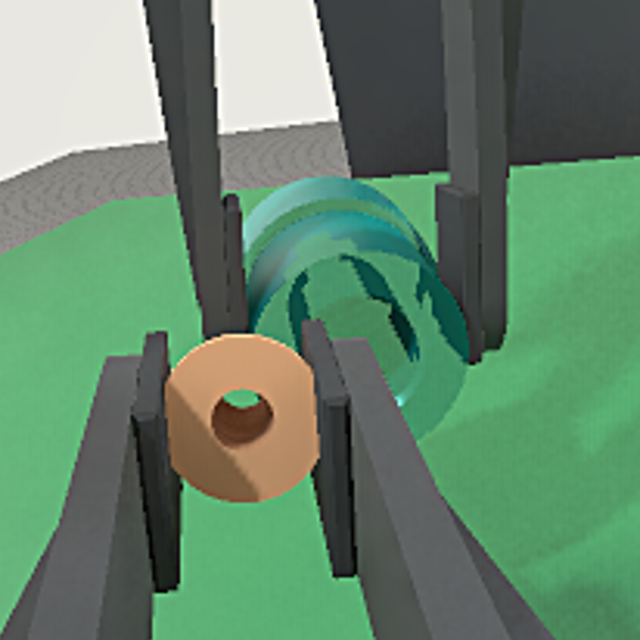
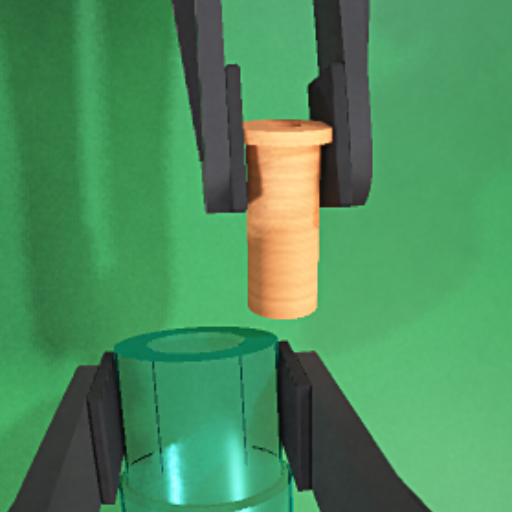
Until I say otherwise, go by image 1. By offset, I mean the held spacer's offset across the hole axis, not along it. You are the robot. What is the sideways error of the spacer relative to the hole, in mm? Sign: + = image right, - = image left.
-13.9 mm
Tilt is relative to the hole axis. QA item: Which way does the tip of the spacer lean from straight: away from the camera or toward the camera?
The tip leans 15° away from the camera.
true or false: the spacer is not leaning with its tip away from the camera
false
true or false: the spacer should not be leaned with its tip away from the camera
true
